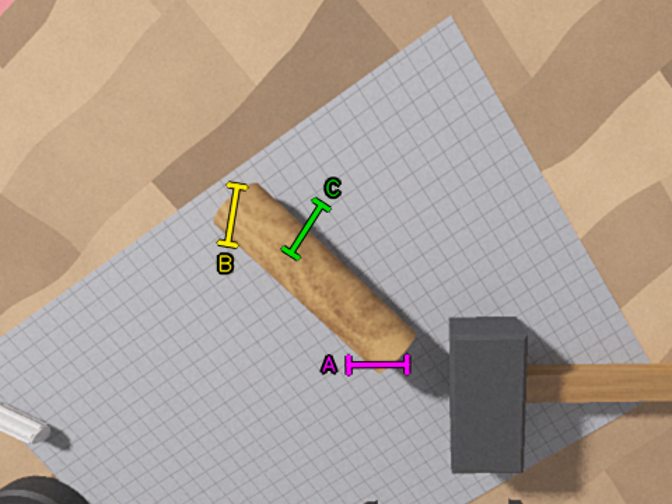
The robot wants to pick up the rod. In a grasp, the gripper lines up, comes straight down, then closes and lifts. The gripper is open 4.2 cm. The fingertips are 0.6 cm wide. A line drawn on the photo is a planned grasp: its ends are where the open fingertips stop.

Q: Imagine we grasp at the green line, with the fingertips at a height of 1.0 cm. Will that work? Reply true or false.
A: false
